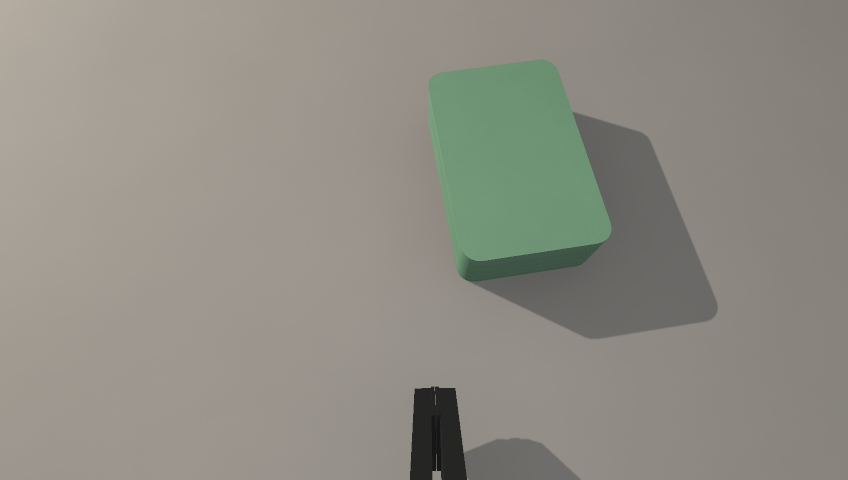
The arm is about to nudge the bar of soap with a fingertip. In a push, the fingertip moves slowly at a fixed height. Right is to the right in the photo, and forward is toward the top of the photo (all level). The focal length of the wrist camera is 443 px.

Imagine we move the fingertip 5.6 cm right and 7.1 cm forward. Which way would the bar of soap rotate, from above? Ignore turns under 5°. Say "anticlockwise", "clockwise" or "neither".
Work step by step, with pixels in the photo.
The push goes from (435, 412) to (571, 224).
In the photo, it goes mostly up.
The center of mass is at (507, 167).
The push's line passes right of the center of mass.
Pushing up, right of the center of mass, turns it counterclockwise.
Answer: anticlockwise

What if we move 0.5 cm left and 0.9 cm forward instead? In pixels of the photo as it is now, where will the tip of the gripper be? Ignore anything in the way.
(419, 383)

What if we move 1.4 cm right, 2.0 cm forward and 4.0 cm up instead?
(486, 333)

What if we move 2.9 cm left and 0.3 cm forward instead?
(351, 402)

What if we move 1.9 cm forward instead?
(434, 356)

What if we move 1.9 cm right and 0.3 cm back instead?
(489, 421)
